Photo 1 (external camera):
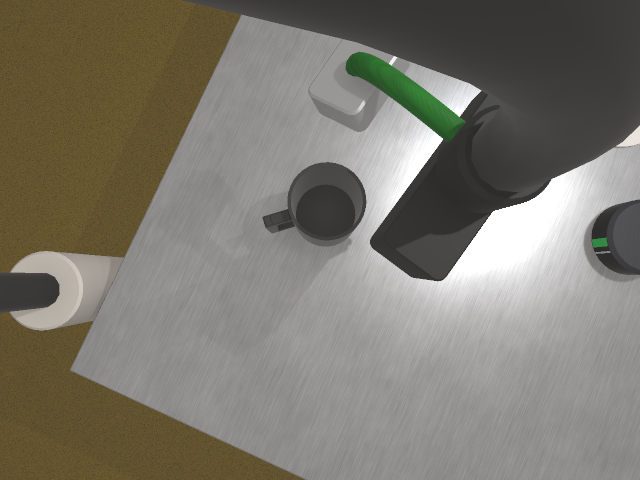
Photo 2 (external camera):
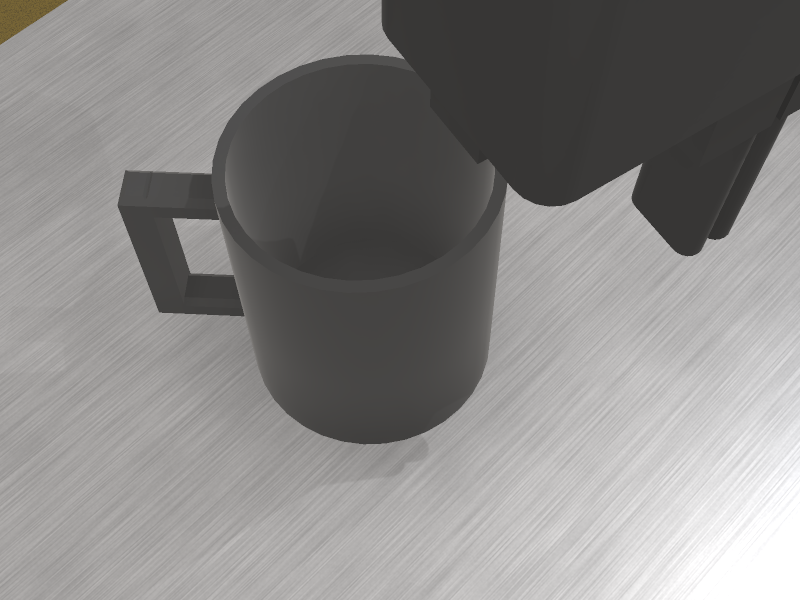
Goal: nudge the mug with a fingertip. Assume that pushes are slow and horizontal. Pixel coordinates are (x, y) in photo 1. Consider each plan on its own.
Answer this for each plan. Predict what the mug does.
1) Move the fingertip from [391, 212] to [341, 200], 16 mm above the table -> It slides, and turns counterclockwise by about 10° (seen from above).
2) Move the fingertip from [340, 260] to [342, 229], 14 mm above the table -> It slides, and turns counterclockwise by about 30° (seen from above).
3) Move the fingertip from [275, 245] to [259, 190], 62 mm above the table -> It slides, and turns clockwise by about 40° (seen from above).
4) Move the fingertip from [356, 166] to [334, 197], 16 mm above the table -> It slides along with almost no turn.
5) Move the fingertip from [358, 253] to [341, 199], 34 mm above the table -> It slides, and turns counterclockwise by about 40° (seen from above).
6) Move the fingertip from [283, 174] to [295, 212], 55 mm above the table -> It slides, and turns counterclockwise by about 20° (seen from above).
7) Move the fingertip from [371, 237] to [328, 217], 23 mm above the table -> It slides along with almost no turn.
